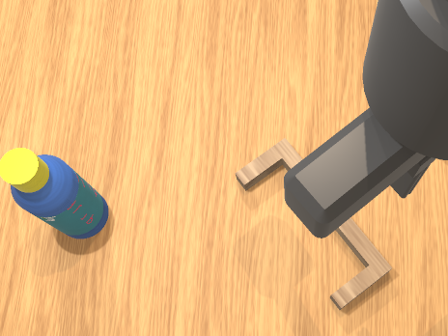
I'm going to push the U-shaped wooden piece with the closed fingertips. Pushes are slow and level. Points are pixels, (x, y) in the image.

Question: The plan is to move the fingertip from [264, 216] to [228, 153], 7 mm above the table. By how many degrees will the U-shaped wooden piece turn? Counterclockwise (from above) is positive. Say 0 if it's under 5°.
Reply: -14

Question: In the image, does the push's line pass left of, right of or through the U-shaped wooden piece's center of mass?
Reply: Left of it

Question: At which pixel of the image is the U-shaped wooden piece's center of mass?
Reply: [321, 214]

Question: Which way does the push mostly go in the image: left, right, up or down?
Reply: up
